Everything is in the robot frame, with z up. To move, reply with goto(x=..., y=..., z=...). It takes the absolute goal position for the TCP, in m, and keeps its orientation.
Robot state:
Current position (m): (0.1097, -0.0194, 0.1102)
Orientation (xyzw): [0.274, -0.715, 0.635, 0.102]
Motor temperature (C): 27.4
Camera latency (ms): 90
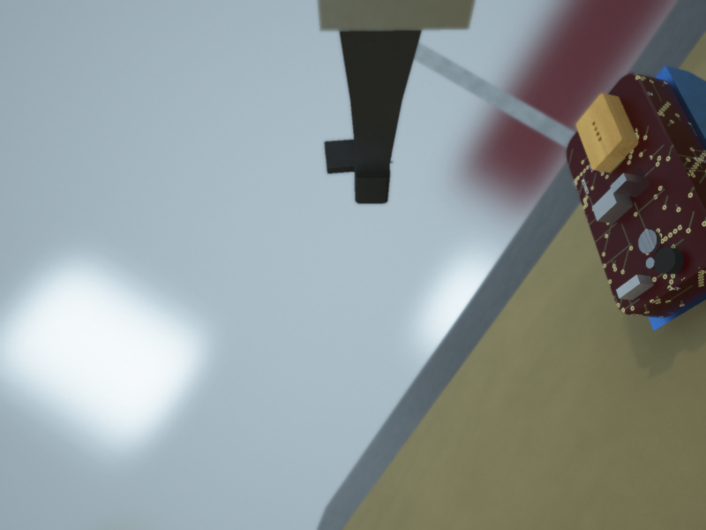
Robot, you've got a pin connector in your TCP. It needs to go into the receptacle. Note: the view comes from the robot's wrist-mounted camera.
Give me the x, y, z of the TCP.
(0.1097, -0.0194, 0.1102)
